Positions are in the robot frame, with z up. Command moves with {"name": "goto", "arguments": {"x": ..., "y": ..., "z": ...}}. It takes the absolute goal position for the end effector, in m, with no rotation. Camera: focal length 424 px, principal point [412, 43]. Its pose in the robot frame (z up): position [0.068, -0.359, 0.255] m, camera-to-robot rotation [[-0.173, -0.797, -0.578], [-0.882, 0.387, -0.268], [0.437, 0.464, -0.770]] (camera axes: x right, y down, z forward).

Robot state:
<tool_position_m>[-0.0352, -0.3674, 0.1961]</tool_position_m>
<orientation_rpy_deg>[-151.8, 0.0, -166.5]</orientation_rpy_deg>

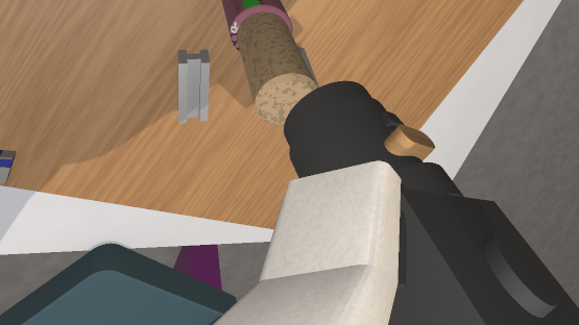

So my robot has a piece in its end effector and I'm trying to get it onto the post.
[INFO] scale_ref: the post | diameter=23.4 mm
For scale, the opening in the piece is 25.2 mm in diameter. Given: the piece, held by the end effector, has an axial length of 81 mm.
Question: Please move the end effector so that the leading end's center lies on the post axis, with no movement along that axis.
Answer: {"name": "goto", "arguments": {"x": -0.0441, "y": -0.3570, "z": 0.1961}}
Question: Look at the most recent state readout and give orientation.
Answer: [-151.8, 0.0, -166.5]
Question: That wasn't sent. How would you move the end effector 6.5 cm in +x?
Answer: {"name": "goto", "arguments": {"x": 0.0298, "y": -0.3674, "z": 0.1961}}
